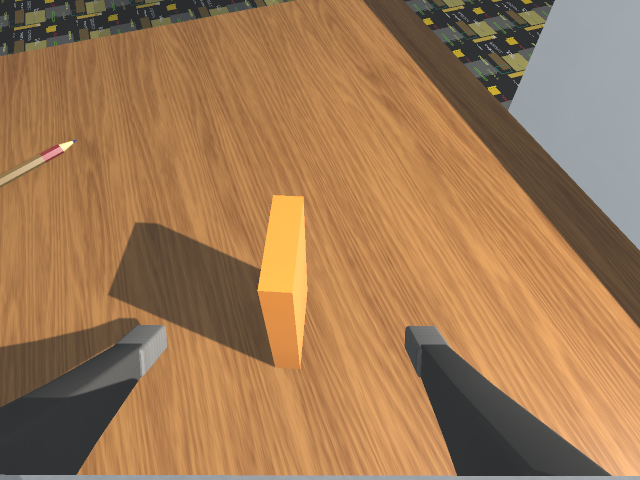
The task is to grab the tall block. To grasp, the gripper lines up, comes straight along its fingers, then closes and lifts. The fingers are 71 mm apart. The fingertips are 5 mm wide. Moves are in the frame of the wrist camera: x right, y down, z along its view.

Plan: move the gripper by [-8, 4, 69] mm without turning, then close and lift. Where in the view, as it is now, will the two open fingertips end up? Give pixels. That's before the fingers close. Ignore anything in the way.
[201, 312] and [358, 313]

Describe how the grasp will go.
It's held firmly, and lifts cleanly.
